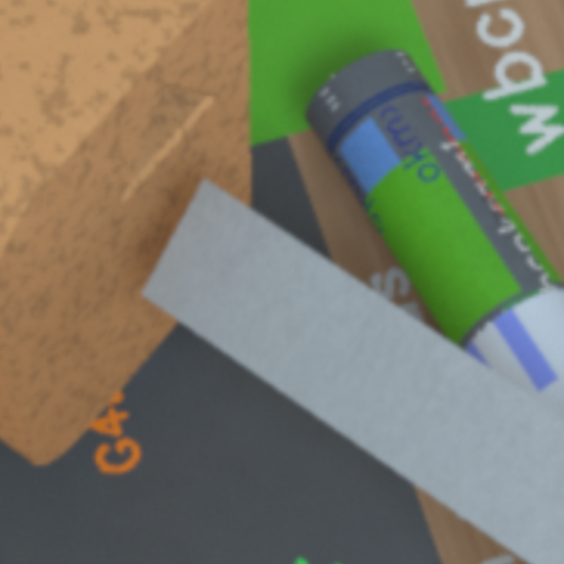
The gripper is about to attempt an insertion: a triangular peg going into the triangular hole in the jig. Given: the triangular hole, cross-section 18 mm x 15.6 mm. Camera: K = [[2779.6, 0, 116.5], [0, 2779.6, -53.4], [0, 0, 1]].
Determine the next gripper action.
Twist the triangular peg 22° anticlockwise, as seen from its back end. Shift the triangular peg 9.3 mm toward the top of the picture and 5.9 mm nearer to the camera. Then slide it straight in.
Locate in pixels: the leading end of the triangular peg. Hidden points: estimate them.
(188, 232)
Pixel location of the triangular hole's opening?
(168, 128)
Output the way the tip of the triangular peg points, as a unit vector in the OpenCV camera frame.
[-0.79, -0.50, 0.36]
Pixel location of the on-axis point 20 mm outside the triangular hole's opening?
(295, 216)
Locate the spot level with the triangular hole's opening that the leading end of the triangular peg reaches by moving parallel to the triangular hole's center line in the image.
(138, 197)
